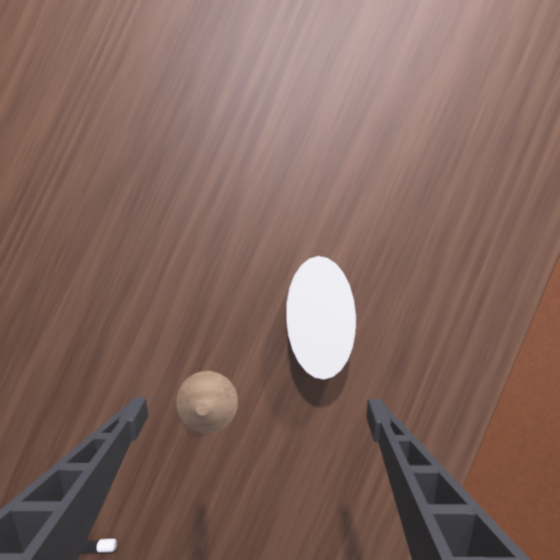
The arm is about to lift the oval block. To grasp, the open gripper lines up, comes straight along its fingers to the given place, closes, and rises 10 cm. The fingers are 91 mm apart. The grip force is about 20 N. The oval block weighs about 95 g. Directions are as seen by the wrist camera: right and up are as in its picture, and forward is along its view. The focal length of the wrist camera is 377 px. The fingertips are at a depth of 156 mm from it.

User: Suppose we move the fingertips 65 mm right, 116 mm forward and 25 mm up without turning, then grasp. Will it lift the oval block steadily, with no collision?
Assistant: No.
